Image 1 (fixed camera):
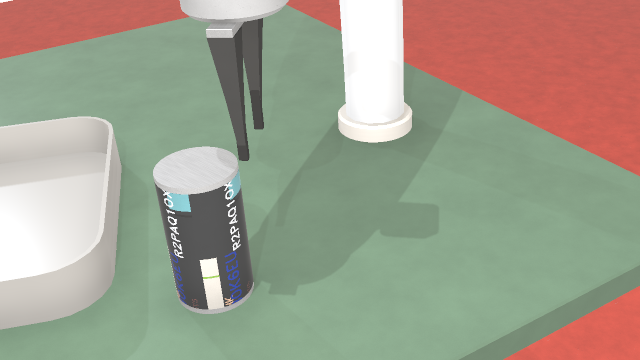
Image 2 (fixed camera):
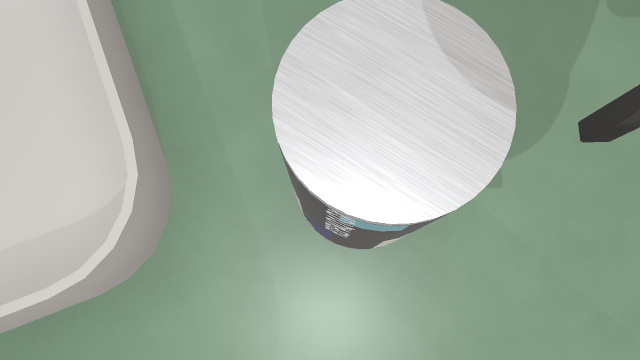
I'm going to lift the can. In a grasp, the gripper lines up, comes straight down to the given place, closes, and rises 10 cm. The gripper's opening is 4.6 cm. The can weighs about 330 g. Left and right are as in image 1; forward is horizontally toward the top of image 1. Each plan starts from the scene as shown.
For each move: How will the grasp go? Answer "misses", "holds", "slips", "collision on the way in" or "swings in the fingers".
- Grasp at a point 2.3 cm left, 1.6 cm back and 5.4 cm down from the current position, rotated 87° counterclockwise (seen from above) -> collision on the way in
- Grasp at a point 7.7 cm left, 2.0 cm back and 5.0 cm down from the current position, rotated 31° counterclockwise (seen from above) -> slips
